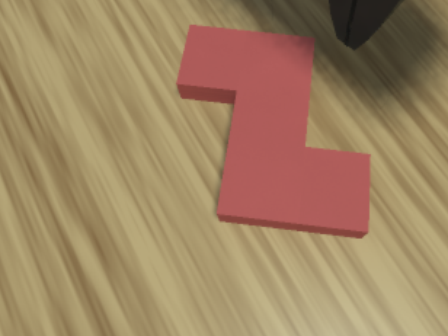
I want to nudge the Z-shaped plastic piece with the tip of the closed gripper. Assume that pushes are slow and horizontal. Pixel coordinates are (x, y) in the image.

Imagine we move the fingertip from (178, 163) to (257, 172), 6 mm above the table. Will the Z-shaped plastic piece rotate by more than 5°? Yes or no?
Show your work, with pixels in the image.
In the image, it goes mostly right.
The center of mass is at (269, 124).
The push's line passes below the center of mass.
Pushing right, below the center of mass, turns it counterclockwise.
Answer: Yes
